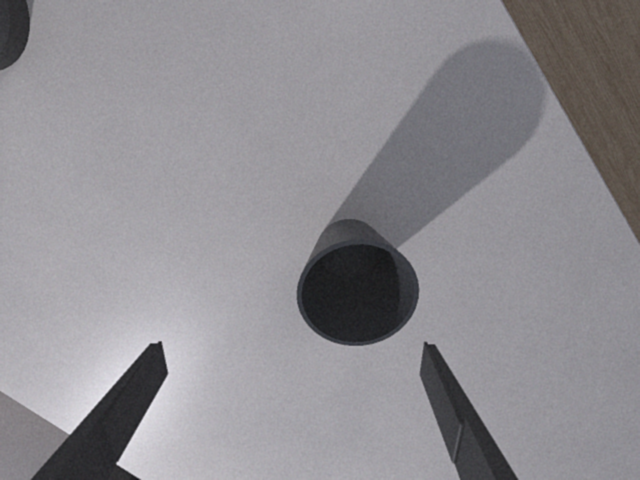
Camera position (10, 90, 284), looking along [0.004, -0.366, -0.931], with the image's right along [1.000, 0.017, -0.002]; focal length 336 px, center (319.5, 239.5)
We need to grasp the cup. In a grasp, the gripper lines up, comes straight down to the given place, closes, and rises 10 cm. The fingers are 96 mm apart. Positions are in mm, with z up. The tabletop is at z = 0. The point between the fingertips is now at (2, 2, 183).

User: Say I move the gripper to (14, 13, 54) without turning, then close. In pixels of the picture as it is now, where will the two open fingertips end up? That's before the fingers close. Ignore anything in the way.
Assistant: (257, 222) and (390, 222)

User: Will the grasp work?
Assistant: No

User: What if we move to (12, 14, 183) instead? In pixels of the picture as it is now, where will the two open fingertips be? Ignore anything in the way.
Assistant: (188, 331) and (453, 332)

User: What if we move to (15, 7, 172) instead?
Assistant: (208, 329) and (448, 330)

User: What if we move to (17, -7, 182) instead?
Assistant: (208, 376) and (457, 377)

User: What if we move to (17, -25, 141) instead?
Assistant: (237, 343) and (421, 344)
